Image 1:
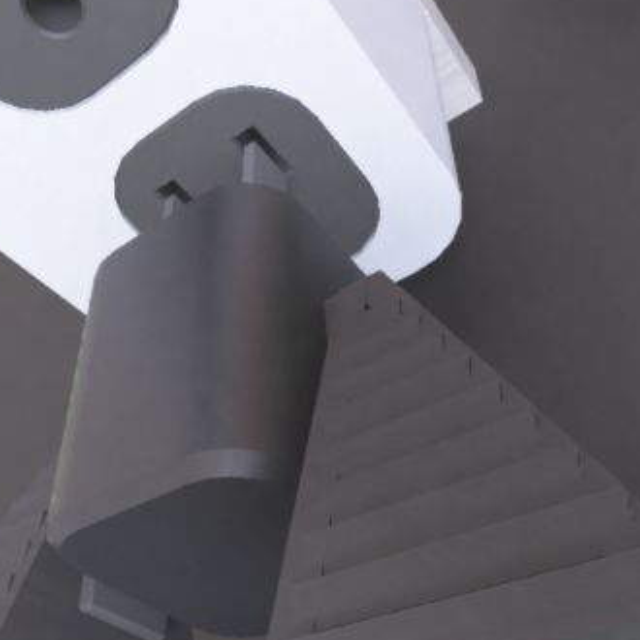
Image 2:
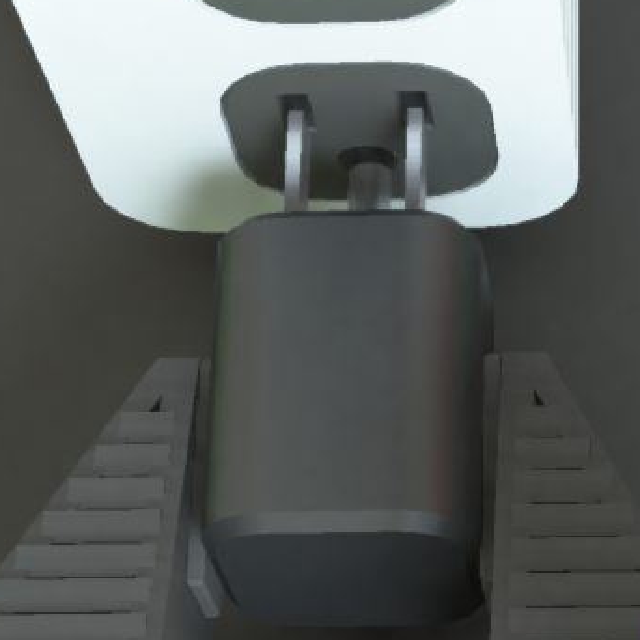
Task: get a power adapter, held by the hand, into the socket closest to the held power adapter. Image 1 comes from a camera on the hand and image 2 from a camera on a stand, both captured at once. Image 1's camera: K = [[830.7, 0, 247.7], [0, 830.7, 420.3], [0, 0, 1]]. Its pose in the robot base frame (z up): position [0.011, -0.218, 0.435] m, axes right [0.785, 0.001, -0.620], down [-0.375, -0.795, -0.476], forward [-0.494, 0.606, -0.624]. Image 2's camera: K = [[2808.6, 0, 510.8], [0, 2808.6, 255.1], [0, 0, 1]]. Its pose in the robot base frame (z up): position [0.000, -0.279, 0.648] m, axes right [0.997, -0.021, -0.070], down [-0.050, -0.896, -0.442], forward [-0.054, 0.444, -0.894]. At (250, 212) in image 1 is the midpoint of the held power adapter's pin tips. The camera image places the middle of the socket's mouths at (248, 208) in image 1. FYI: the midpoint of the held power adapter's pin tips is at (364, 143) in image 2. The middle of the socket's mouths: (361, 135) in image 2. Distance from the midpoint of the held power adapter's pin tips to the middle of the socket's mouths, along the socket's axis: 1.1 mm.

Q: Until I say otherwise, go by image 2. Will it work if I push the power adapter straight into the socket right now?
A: Yes. It's lined up and straight, so guide it straight in.
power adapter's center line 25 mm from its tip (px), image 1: (244, 361)
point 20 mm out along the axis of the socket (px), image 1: (243, 322)
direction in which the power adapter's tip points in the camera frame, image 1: [0.03, -0.81, 0.59]
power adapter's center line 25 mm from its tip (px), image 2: (356, 353)
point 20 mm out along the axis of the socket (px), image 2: (354, 300)
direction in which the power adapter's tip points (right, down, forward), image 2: [0.01, -0.90, 0.44]
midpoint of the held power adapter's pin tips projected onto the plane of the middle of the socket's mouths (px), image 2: (364, 135)
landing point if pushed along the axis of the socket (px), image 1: (250, 206)
